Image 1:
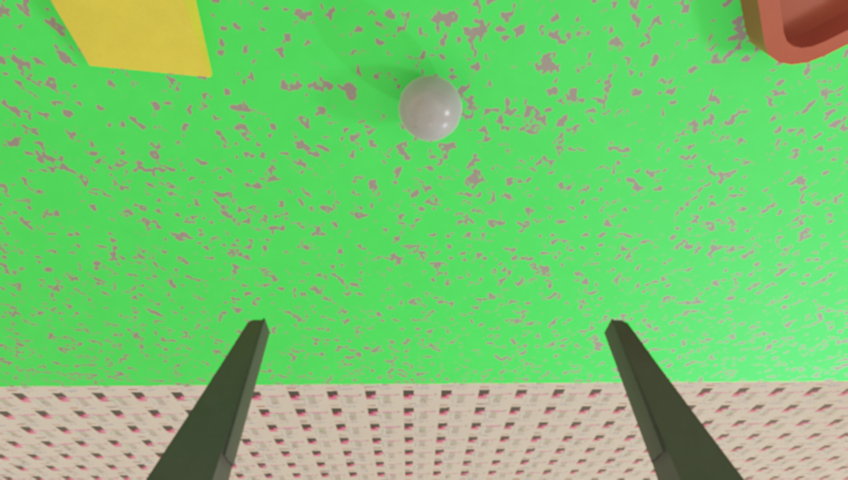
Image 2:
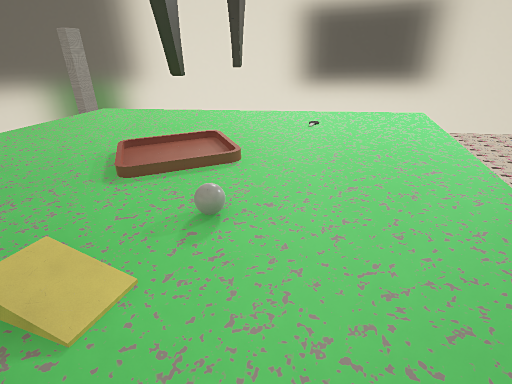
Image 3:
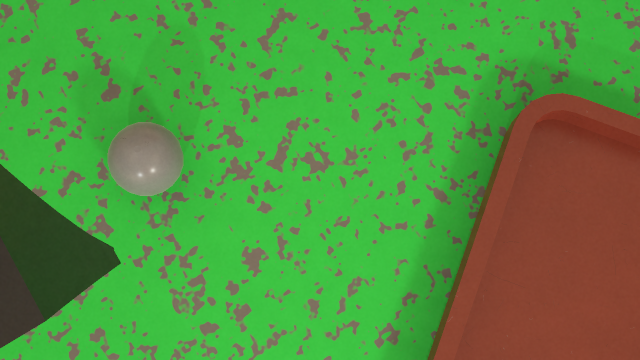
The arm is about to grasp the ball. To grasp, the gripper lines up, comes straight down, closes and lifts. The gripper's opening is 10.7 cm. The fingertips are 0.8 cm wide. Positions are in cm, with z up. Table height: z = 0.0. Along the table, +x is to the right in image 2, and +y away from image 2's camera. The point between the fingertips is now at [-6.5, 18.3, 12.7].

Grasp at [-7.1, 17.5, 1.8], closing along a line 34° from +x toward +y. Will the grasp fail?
Yes.
